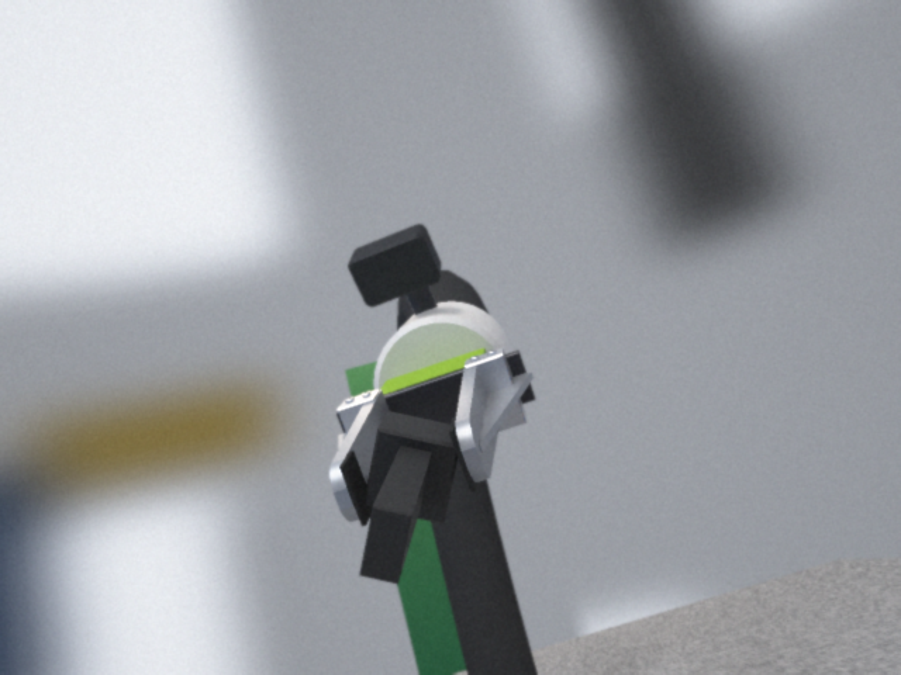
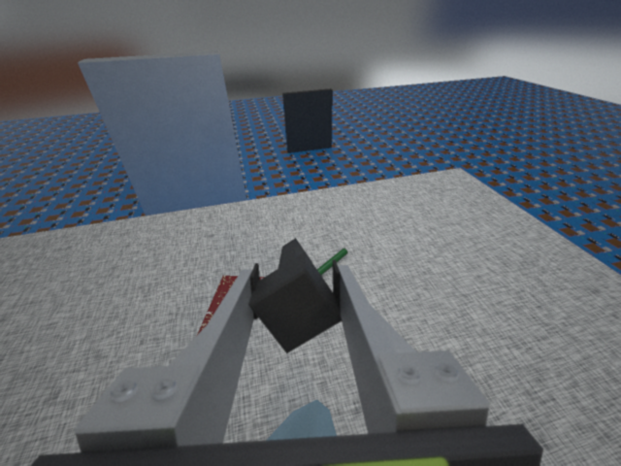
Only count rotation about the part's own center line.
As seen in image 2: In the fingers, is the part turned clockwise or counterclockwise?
Counterclockwise
